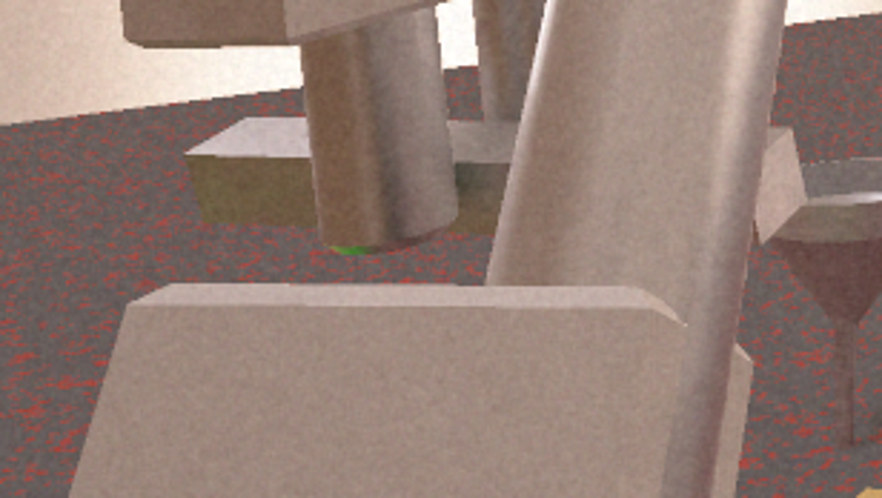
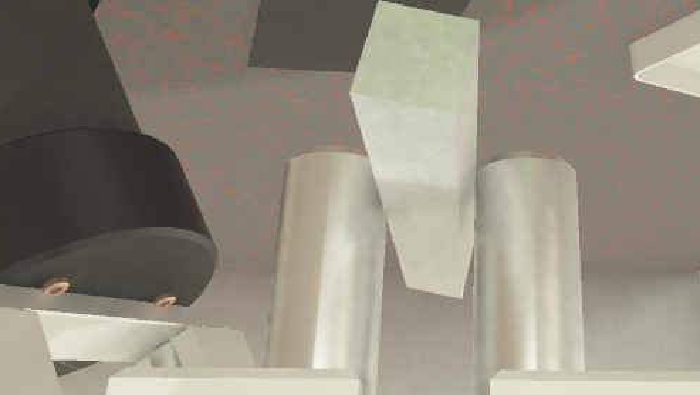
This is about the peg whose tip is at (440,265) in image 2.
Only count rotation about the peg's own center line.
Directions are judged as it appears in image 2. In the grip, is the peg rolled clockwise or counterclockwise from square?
clockwise
